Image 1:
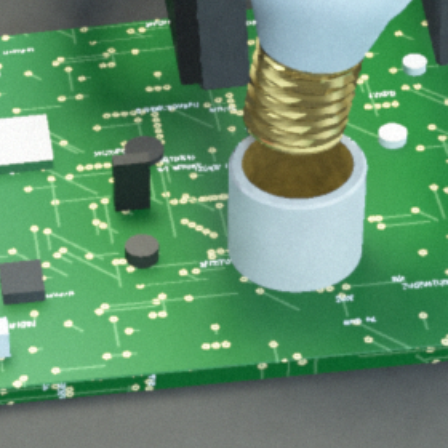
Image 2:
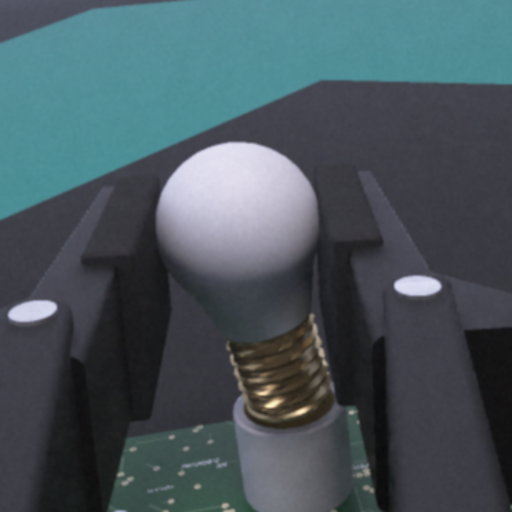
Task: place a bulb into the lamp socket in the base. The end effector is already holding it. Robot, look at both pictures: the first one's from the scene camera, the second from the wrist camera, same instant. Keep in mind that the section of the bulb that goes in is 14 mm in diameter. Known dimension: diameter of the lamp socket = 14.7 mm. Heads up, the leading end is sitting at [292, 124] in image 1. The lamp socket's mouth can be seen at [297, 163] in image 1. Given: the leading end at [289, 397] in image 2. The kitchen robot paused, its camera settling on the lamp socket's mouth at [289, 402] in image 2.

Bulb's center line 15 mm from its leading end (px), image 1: [313, 33]
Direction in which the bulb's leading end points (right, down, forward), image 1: [-0.02, 0.72, 0.69]
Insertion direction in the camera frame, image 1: [0.12, 0.72, 0.68]
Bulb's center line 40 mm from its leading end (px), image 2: [217, 156]
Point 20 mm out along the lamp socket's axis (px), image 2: [274, 287]
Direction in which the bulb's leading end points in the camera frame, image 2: [0.25, 0.93, 0.26]
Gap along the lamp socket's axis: 3.4 mm
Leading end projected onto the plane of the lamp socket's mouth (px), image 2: [292, 416]
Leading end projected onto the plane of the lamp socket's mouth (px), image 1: [292, 144]
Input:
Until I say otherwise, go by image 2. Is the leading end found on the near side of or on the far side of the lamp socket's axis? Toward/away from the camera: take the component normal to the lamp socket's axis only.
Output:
Near side
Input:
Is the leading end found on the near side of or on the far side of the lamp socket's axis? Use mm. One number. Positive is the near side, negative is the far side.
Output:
4.1
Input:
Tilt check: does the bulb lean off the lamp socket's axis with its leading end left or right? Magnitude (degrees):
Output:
Right, 8.4°
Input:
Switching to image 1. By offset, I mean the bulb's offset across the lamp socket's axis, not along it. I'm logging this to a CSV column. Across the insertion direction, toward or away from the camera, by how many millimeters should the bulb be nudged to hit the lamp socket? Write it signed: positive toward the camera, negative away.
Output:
4.0
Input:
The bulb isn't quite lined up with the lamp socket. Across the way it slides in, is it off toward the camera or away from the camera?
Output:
away
